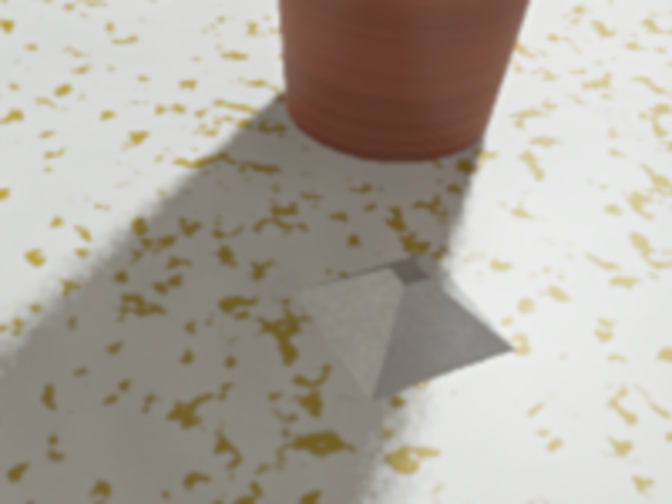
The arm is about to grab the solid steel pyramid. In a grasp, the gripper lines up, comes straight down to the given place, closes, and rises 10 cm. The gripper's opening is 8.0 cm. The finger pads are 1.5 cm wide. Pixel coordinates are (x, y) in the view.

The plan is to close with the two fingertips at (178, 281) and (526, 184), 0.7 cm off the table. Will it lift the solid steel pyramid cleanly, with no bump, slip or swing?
No.
